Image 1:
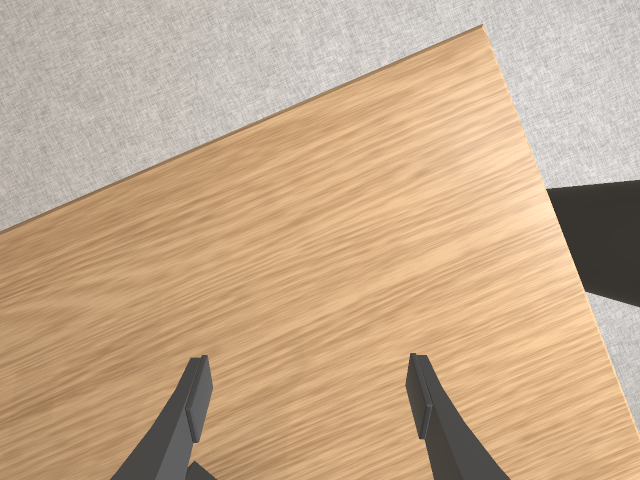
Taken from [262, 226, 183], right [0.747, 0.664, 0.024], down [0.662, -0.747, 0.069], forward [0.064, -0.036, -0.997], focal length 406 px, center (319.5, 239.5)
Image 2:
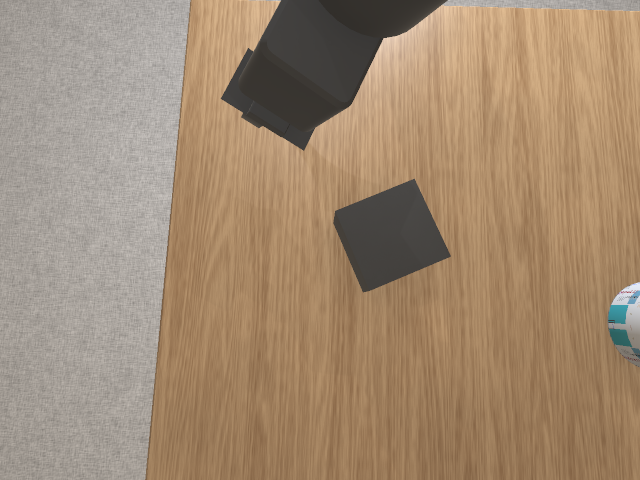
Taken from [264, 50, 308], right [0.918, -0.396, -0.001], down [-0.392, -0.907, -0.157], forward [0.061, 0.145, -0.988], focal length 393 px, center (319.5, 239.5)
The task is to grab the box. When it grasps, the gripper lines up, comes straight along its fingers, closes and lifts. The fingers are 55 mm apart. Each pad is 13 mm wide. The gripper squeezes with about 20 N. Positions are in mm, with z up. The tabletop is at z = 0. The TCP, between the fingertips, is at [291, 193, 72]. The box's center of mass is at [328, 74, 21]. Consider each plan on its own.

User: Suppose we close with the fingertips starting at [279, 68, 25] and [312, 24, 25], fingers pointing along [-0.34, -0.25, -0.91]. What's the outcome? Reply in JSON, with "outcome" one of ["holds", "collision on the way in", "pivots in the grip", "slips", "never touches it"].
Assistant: {"outcome": "slips"}

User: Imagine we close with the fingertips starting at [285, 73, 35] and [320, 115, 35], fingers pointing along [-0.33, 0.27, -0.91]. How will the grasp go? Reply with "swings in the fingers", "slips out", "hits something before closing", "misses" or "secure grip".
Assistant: slips out
